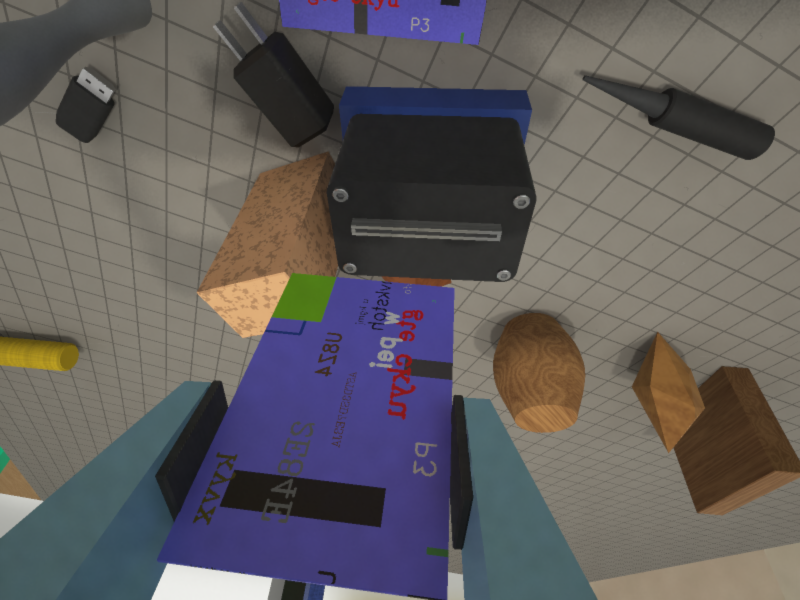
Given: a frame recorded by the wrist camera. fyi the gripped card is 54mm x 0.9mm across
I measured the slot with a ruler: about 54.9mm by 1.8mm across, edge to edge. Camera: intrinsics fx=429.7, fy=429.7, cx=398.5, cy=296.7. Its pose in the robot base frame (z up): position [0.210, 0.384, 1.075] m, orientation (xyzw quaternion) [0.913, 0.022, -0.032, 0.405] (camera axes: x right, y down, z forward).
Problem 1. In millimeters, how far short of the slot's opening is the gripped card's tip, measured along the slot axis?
32 mm

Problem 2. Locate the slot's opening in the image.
(425, 233)

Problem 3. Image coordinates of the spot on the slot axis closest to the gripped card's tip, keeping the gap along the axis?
(422, 294)

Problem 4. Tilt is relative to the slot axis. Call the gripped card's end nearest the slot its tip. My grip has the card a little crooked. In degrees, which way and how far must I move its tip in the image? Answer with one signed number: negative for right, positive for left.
2°

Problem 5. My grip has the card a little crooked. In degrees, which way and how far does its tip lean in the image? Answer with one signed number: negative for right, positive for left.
-2°

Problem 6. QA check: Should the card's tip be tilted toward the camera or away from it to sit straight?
The tip should be tilted 6° toward the camera.

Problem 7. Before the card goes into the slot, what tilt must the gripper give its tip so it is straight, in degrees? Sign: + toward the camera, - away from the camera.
+6°

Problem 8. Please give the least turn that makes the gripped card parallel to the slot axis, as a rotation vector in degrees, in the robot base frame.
[6, 2, 0]

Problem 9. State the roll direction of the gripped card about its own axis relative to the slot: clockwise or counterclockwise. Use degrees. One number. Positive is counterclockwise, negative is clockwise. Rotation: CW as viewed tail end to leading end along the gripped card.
-2

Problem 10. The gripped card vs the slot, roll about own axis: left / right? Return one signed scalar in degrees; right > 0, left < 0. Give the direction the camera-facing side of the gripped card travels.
2

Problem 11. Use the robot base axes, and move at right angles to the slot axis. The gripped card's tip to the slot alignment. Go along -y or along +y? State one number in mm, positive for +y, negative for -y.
-5

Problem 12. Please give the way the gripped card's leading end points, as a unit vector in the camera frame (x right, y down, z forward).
[0.11, -0.66, 0.74]

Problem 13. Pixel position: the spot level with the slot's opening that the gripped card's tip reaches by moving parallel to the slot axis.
(382, 220)

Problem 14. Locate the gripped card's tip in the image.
(372, 280)

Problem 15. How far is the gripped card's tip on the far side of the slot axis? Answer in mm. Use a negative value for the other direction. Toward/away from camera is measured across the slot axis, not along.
-4

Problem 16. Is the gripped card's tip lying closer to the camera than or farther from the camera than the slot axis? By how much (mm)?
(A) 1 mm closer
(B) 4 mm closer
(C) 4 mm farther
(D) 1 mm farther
B

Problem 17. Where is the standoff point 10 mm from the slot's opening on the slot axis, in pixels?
(424, 250)
